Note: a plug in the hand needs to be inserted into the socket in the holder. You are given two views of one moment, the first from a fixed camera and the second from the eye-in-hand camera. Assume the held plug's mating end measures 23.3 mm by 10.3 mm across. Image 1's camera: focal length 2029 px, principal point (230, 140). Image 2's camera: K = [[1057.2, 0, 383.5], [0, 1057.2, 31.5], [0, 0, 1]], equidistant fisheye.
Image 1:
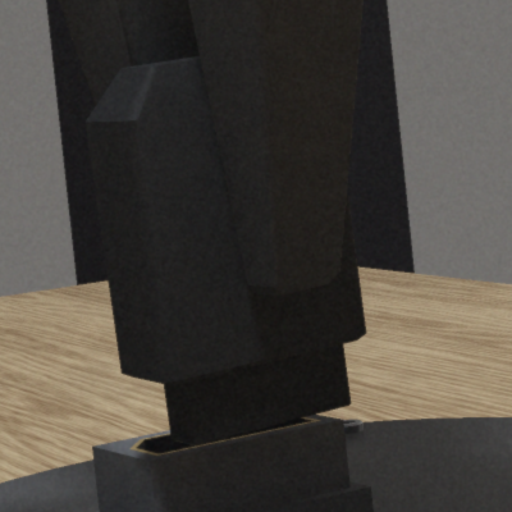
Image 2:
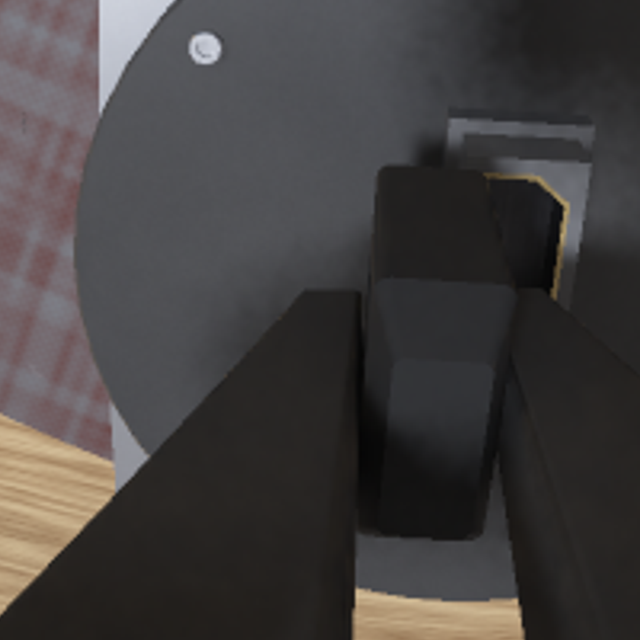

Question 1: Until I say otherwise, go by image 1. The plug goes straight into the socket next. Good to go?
Not yet. Swing the plug's rear end 2° to the far side, pivoting on its leading end. Move the plug 5 mm left and 13 mm to the far side. Then guide it straight in.
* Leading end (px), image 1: (254, 420)
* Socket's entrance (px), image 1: (217, 432)
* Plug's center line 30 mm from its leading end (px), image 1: (222, 190)
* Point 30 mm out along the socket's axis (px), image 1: (194, 211)
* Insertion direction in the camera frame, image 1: [0.10, 0.99, 0.04]
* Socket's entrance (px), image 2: (517, 260)
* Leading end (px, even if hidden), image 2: (420, 253)
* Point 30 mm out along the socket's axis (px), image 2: (549, 378)
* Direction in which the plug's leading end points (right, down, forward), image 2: [0.01, -0.20, 0.98]
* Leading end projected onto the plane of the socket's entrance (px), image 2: (419, 241)
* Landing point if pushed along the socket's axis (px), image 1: (257, 447)

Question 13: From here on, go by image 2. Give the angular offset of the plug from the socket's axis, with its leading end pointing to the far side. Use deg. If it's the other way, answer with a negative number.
3

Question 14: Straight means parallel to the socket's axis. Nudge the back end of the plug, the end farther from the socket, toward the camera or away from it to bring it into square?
Away from it
